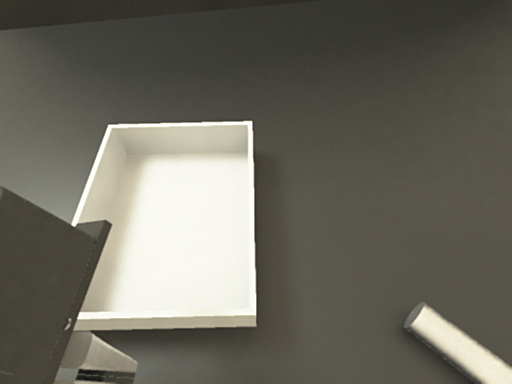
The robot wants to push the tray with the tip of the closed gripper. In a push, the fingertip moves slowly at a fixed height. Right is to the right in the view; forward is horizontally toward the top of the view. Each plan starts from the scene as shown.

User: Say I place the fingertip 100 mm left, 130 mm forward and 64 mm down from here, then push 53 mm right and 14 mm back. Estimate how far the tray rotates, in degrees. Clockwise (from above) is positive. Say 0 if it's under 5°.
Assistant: -6

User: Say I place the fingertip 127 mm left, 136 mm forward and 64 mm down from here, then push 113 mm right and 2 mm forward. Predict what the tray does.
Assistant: It slides, and turns clockwise by about 10° (seen from above).

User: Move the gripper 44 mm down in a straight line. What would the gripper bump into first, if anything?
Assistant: Nothing

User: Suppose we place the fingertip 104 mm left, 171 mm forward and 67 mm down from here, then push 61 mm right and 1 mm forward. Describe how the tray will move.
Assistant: It slides, and turns clockwise by about 15° (seen from above).

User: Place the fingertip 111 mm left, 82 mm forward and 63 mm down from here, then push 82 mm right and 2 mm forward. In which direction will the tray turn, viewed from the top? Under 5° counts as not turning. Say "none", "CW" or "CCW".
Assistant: CCW

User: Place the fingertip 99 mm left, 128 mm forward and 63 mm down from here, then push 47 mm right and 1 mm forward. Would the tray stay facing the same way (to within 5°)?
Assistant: Yes
